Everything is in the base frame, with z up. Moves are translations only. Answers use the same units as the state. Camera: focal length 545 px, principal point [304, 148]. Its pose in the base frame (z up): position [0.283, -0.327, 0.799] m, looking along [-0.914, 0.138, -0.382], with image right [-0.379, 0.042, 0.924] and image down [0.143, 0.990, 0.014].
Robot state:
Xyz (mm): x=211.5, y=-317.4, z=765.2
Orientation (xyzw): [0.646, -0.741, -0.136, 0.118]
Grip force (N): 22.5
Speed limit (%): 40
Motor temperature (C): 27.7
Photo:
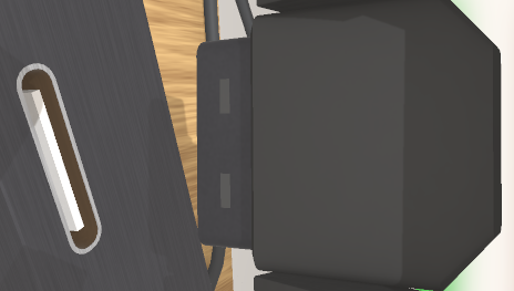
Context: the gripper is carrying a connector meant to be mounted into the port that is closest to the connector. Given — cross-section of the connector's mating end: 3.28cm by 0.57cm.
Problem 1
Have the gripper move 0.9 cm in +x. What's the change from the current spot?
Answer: x=9.0, y=0.0, z=0.0
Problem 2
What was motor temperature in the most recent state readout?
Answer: 27.7 C
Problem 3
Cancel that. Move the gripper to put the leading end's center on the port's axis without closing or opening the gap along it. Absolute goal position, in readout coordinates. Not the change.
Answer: x=216.3, y=-314.3, z=765.2
